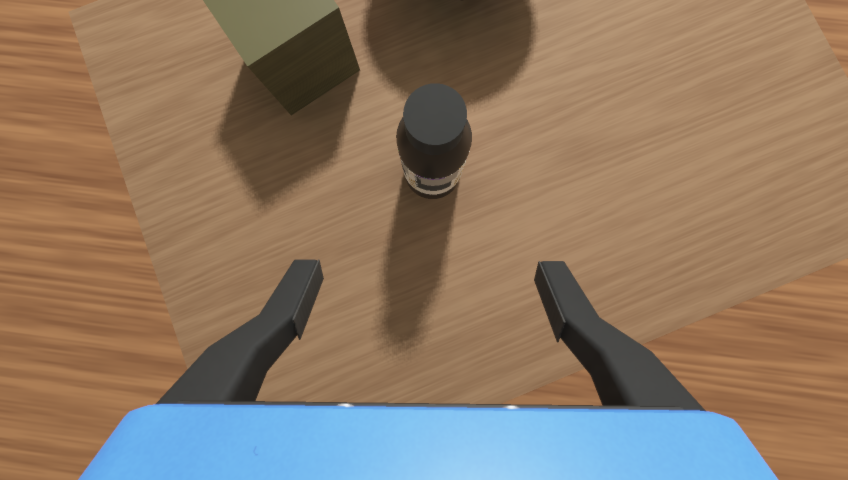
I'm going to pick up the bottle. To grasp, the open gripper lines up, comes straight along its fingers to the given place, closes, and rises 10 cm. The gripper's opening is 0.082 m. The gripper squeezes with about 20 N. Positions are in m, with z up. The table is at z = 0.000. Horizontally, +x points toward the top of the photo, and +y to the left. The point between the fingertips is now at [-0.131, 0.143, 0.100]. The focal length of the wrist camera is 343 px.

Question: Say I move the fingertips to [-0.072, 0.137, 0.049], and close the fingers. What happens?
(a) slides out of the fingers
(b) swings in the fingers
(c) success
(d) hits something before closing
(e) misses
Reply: c

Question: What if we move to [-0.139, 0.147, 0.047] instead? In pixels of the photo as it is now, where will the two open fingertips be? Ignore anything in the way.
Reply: [343, 285] and [496, 286]

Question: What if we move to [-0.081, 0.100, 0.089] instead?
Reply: [431, 152] and [624, 152]

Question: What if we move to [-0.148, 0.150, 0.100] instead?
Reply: [301, 313] and [518, 315]

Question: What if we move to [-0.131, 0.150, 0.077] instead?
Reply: [322, 269] and [504, 270]

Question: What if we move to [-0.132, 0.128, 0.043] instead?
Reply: [379, 272] and [529, 273]

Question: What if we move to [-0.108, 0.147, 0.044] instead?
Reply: [346, 228] and [494, 229]

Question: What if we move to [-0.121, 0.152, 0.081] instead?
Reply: [314, 247] and [499, 248]
